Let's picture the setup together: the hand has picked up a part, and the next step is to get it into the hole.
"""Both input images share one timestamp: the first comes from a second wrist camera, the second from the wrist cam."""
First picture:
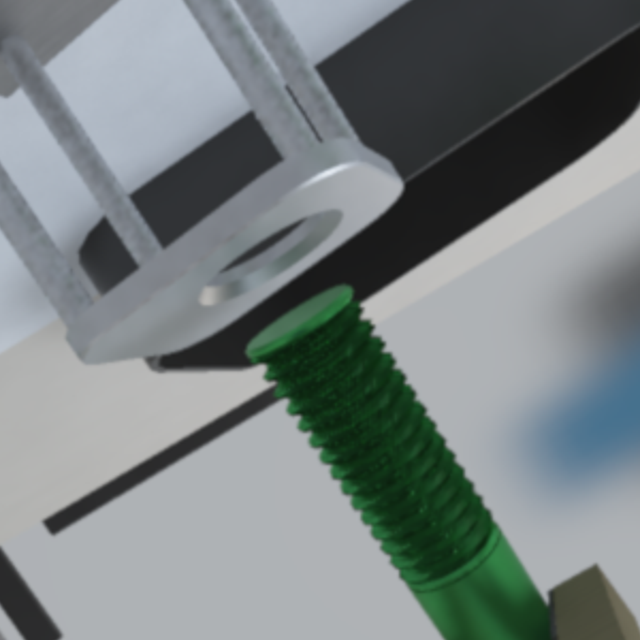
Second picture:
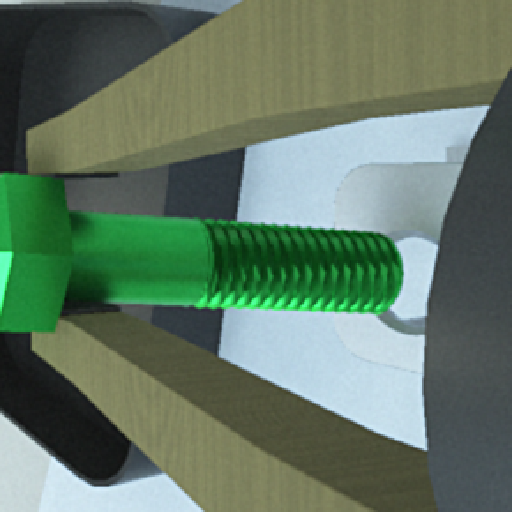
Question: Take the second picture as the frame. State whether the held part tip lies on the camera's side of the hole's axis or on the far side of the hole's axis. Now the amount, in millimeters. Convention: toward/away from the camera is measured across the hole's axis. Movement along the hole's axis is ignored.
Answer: Far side, 2.0 mm

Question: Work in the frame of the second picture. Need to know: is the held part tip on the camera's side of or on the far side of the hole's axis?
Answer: Far side

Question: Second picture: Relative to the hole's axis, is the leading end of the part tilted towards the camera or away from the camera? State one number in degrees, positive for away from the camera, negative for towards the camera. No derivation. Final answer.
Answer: -15

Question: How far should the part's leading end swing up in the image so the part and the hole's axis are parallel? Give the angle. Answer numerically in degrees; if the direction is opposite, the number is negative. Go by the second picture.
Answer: +8

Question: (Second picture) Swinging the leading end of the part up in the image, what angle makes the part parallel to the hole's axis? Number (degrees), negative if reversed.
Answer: +8

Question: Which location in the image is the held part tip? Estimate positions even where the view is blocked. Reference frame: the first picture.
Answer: (296, 316)

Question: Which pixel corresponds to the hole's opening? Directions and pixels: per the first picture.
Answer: (272, 258)

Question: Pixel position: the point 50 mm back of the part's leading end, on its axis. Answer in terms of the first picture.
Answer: (455, 559)

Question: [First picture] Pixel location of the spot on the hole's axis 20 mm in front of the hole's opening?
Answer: (345, 371)

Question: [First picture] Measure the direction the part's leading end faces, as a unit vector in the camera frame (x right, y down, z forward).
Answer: [-0.49, -0.79, -0.37]

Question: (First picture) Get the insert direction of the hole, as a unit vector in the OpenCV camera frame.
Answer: [-0.54, -0.84, -0.10]

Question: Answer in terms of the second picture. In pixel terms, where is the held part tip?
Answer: (376, 272)

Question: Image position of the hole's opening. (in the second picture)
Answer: (408, 282)

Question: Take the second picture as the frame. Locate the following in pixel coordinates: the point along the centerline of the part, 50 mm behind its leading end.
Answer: (182, 261)

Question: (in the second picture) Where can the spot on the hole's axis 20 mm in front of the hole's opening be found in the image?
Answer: (353, 288)

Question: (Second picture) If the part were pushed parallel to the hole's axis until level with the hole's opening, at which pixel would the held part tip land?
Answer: (399, 270)

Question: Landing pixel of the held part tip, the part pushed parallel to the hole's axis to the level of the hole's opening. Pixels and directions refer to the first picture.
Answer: (265, 268)
